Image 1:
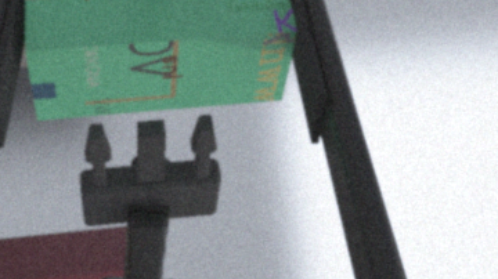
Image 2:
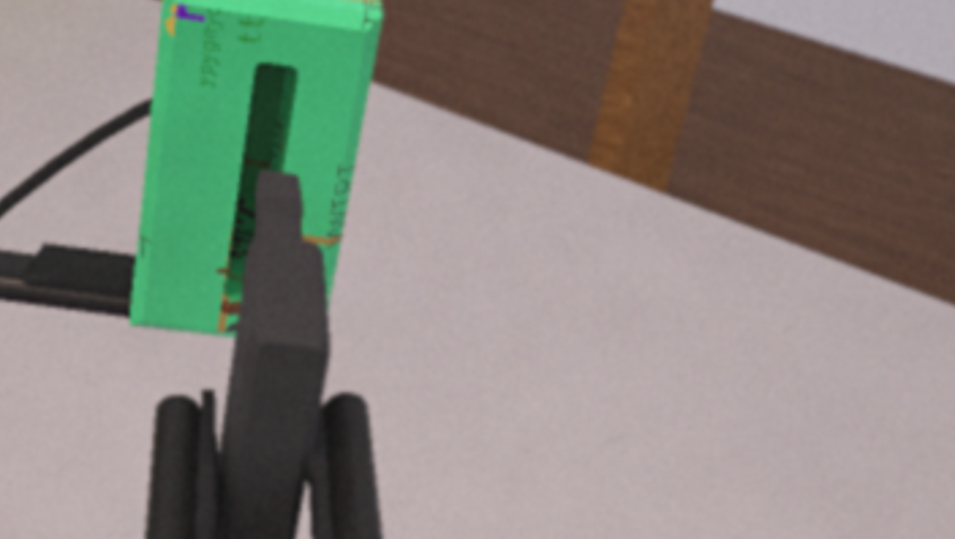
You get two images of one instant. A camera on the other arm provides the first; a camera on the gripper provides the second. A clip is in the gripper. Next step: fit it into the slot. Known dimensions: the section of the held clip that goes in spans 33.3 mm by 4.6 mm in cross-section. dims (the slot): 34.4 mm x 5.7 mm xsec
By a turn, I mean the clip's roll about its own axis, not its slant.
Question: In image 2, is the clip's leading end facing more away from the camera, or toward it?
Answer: away
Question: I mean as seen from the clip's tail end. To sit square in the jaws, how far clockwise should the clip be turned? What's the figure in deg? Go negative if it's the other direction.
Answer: -9
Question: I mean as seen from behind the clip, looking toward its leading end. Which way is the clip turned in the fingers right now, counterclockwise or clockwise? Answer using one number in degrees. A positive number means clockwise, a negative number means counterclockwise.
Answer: 9
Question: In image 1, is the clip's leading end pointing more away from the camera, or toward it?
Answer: toward
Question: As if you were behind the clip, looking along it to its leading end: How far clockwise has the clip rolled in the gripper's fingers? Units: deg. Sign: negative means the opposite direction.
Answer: 9
